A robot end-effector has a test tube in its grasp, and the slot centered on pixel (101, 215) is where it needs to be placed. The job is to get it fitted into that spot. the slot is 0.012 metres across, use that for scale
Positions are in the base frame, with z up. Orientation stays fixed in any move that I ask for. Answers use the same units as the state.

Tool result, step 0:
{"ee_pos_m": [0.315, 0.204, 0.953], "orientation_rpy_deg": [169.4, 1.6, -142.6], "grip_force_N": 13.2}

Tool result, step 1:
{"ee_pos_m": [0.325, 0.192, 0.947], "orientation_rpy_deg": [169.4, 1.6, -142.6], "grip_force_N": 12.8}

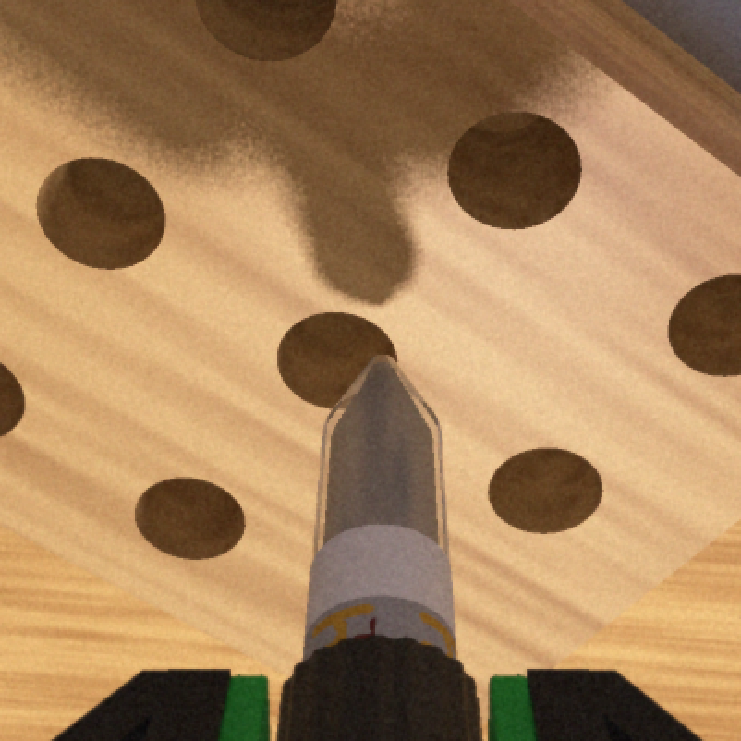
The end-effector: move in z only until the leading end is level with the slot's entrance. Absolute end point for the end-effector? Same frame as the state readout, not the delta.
[0.325, 0.192, 0.941]
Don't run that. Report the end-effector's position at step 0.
[0.315, 0.204, 0.953]
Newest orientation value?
[169.4, 1.6, -142.6]
